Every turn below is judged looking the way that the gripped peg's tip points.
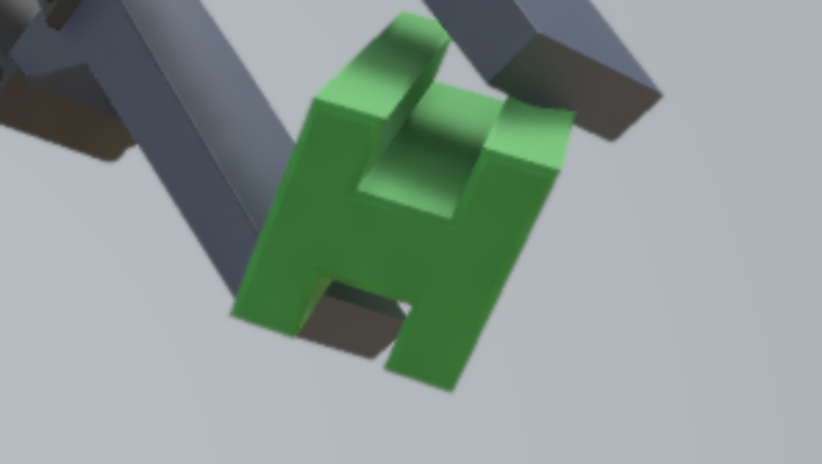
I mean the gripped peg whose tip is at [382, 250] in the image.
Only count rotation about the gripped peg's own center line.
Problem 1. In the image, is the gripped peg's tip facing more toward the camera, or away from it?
toward
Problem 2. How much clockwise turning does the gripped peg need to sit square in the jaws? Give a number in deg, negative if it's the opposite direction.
-23
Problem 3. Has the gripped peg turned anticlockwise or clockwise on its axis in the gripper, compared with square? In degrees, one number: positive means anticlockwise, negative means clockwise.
-23
